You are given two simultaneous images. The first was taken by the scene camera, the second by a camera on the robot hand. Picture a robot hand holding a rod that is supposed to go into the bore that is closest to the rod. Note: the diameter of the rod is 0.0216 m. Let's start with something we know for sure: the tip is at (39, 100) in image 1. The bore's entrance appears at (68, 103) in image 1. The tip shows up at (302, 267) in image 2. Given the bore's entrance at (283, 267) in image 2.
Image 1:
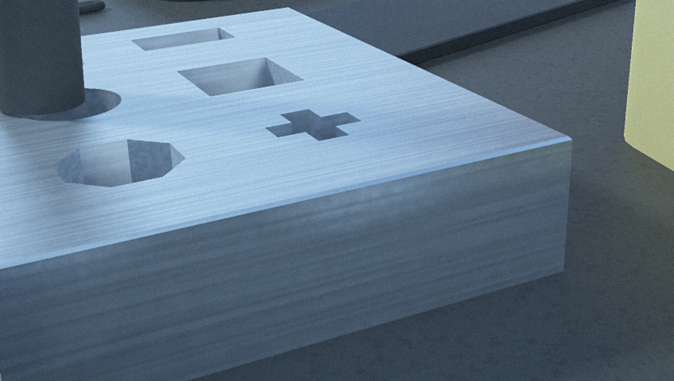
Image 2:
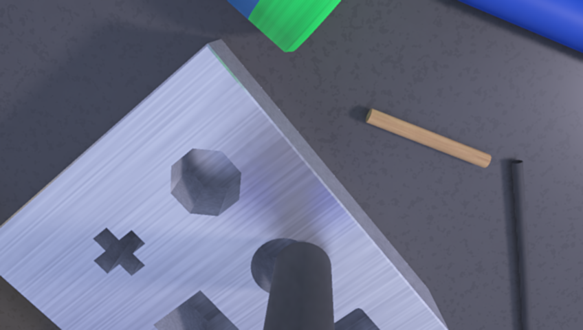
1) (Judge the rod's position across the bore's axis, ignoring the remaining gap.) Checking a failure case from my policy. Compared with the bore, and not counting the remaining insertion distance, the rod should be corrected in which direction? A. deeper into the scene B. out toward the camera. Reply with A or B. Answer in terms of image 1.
B
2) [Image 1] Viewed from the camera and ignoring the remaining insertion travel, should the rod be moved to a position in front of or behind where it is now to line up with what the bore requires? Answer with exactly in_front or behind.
in_front
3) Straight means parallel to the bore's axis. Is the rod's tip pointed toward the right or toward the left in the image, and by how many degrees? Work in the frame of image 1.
Toward the left, 3°
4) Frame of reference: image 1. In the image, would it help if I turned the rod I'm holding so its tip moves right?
Yes
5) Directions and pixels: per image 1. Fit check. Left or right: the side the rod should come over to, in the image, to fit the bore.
Right
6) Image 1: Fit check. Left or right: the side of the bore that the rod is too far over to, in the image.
Left
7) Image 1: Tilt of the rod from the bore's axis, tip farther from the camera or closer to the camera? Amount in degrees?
farther, 1°
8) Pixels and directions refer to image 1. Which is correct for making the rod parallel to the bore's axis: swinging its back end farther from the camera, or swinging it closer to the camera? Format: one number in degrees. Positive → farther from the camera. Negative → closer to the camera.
1
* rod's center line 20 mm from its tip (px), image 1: (31, 18)
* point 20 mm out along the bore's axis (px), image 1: (57, 21)
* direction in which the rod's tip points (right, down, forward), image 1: [-0.03, 0.92, 0.40]
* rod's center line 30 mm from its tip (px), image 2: (299, 317)
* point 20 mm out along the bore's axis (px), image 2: (282, 298)
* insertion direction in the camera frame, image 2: [0.01, -0.31, 0.95]
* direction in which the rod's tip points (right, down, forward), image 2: [0.07, -0.32, 0.95]
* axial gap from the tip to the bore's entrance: 1 mm
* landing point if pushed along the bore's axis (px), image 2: (302, 266)
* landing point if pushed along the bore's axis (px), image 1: (39, 103)
